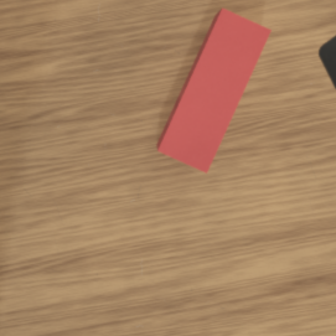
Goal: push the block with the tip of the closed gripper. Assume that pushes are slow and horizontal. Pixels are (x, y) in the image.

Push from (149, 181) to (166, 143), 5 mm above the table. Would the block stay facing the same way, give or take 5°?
Yes.
